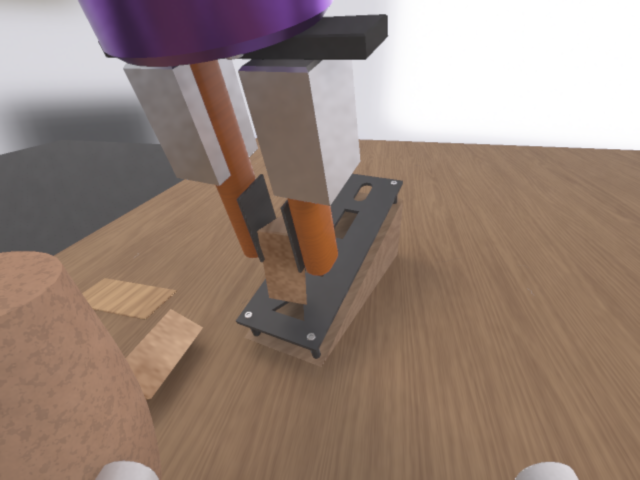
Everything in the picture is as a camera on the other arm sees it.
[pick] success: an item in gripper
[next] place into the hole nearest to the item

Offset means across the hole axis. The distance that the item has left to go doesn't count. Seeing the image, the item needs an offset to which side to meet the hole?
The left
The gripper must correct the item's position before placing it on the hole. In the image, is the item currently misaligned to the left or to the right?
To the right
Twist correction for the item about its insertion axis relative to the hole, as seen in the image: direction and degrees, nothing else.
clockwise 13°
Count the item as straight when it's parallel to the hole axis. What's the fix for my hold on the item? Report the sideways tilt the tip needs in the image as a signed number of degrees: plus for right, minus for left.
7°
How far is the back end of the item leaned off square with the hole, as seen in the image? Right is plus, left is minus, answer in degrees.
7°
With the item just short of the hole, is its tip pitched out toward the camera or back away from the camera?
Back away from the camera
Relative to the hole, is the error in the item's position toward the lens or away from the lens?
Away from the lens
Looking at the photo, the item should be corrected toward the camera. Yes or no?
Yes
